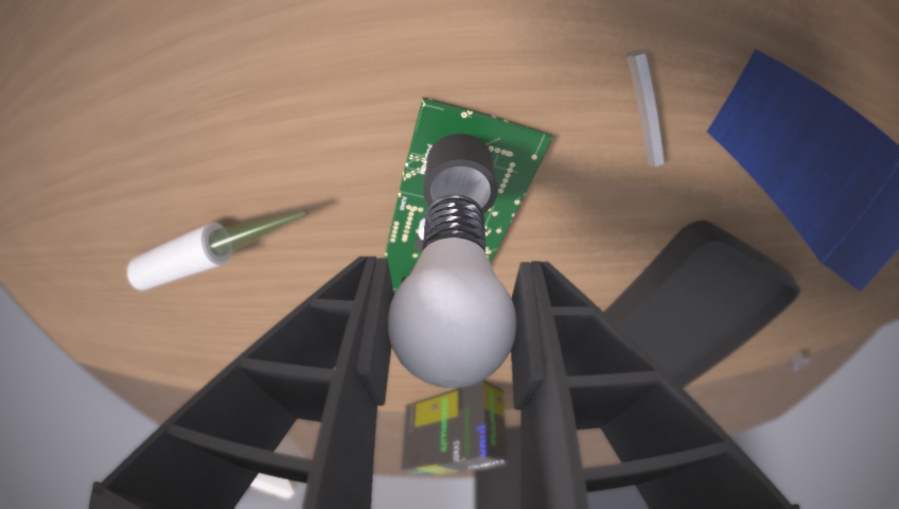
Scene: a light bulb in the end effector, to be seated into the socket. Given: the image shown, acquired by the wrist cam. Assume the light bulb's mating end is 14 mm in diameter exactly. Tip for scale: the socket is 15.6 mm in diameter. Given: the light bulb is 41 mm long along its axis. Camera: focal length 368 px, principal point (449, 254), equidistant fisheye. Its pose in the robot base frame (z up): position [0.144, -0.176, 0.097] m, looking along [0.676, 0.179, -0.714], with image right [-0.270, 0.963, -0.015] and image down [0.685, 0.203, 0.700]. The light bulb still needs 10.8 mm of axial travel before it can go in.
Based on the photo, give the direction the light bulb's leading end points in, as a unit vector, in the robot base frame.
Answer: [-0.08, -0.01, -1.00]
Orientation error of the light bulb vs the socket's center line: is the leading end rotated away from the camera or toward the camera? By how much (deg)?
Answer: 4.5° toward
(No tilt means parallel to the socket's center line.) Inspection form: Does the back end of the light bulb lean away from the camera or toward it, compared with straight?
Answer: The back end leans 4.5° away from the camera.
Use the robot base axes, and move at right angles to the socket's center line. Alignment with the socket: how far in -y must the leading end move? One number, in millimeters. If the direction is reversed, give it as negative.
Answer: -1.5
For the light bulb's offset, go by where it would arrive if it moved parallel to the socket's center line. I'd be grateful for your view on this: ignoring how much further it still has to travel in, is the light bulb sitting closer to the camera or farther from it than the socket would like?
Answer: closer
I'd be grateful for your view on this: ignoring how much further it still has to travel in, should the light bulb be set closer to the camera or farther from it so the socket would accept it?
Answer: farther
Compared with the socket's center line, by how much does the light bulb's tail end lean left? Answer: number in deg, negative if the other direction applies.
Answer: 0.9
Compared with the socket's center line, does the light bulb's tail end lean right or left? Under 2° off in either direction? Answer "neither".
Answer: neither
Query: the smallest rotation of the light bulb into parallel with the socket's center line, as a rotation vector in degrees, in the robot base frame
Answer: [0, -5, 0]
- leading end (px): (455, 215)
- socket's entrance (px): (460, 192)
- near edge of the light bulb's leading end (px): (454, 193)
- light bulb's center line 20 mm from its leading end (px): (453, 284)
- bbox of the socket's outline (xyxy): [430, 166, 490, 215]
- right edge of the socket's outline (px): (490, 192)
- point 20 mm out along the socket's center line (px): (461, 244)
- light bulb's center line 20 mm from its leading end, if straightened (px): (454, 279)
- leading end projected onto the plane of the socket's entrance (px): (455, 189)
